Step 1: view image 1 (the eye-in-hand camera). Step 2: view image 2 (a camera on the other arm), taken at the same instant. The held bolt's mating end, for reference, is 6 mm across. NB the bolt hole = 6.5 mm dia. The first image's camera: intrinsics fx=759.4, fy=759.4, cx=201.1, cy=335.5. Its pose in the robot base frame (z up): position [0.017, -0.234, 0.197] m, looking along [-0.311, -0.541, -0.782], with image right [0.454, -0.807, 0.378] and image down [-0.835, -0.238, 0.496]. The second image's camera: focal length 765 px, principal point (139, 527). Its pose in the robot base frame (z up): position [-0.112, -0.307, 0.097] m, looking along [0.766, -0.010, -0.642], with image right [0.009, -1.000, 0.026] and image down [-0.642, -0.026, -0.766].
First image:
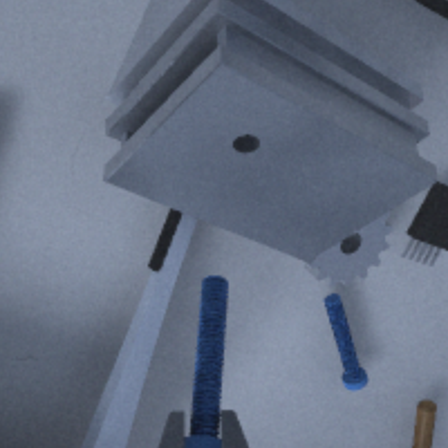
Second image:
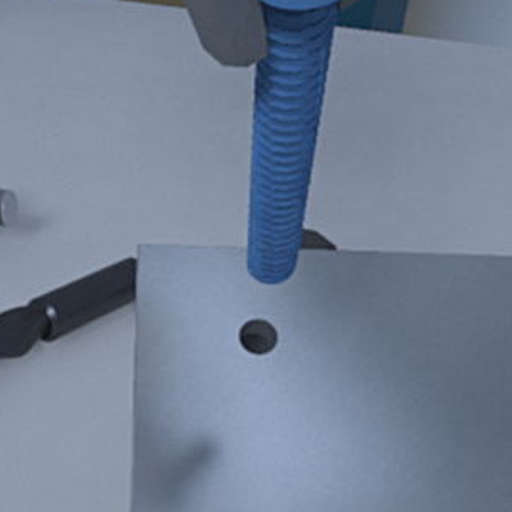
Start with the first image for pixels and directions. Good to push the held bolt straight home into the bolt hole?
Not yet. Tilt the held bolt's tail end 5° to the right and 5° further from the camera, pivoting on its leading end. Move the held bolt 8.4 mm to the right and 3.4 mm nearer to the camera. Then push it straight in.
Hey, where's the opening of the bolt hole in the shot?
(246, 144)
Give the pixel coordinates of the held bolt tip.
(215, 282)
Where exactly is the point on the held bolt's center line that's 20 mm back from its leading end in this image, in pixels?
(209, 362)
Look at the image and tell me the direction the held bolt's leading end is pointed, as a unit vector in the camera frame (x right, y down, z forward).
[0.07, -0.86, 0.51]
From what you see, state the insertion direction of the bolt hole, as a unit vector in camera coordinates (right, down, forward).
[-0.02, -0.90, 0.43]
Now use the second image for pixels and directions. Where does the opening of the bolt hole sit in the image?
(258, 336)
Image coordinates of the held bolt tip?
(271, 263)
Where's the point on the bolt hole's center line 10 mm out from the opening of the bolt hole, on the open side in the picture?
(269, 306)
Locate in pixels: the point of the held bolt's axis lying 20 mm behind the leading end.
(284, 141)
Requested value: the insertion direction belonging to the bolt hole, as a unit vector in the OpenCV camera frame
[-0.02, 0.22, 0.98]
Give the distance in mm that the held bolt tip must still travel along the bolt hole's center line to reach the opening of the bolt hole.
34.6 mm
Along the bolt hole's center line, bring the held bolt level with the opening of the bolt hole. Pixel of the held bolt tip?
(232, 381)
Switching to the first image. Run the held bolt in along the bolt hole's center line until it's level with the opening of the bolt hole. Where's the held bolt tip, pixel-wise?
(211, 155)
